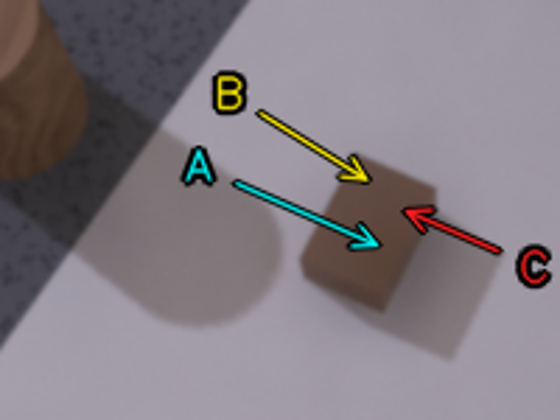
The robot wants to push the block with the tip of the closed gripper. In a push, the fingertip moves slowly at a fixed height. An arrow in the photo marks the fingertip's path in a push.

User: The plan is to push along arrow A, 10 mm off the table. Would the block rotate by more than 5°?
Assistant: Yes.
